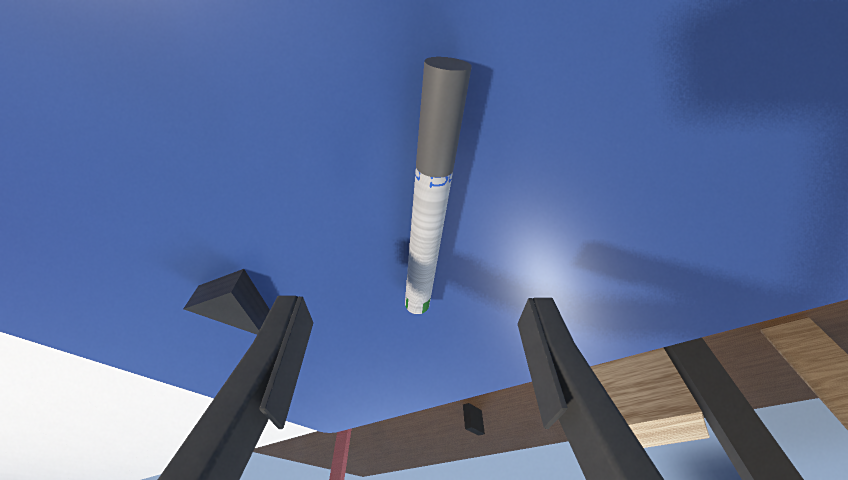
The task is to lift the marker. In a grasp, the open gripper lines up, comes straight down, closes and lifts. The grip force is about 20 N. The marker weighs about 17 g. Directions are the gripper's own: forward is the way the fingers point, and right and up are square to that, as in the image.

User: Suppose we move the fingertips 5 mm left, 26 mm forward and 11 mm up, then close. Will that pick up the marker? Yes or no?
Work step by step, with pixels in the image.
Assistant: Open fingertips: (306, 246) and (502, 248)
Their height above the table: 27 mm
Way in: clear.
Between the pads: nothing. They close 11 mm short of it.
Answer: No

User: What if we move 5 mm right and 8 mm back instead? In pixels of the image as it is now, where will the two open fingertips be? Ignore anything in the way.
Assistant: (315, 326) and (538, 327)

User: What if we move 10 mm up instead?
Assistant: (303, 295) and (528, 297)

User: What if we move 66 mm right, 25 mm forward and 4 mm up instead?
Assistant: (464, 258) and (650, 260)
